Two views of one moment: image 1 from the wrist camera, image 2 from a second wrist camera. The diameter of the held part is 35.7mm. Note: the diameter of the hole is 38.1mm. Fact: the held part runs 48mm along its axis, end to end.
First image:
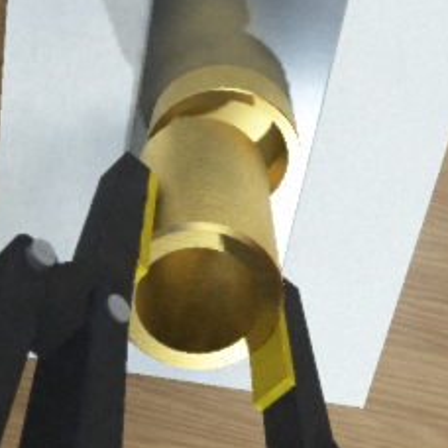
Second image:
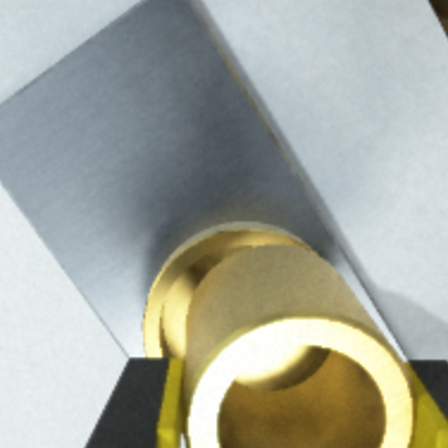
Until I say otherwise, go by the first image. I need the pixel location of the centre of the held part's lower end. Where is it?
(201, 177)
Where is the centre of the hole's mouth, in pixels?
(222, 158)
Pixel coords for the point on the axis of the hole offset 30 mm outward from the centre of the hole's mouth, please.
(221, 228)
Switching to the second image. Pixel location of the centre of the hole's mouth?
(246, 334)
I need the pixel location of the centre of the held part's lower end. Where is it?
(272, 331)
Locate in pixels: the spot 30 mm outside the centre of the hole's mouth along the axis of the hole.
(250, 371)
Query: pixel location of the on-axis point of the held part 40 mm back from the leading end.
(295, 406)
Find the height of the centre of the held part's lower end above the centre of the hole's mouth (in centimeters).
1.1 cm
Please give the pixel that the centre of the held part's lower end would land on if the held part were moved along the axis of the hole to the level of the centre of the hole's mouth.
(269, 320)
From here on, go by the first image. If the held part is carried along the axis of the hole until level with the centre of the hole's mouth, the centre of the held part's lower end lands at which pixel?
(203, 154)
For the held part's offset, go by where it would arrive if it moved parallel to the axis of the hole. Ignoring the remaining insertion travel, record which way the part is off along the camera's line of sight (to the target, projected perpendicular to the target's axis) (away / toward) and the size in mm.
Toward, 1 mm
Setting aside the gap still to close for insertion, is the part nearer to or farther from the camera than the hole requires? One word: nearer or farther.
nearer
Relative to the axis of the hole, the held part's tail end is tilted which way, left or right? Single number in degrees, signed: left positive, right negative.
-1
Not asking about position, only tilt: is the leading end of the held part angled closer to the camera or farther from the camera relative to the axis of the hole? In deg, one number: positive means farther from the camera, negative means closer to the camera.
5
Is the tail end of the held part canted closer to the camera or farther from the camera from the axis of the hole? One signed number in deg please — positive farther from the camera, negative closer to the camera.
-5
